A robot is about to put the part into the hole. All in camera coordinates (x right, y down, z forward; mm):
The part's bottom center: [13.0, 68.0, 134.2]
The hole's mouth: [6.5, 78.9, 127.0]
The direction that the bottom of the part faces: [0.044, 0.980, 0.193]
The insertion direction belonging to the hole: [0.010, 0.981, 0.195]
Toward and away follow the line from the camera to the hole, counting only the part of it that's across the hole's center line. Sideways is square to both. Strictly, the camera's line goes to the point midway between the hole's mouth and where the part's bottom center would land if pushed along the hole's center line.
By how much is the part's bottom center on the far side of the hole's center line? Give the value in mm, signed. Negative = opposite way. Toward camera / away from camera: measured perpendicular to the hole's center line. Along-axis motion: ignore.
+10

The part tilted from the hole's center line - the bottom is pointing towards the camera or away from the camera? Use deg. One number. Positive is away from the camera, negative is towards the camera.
0

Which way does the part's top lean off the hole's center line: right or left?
left

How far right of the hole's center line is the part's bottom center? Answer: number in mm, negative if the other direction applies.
+6
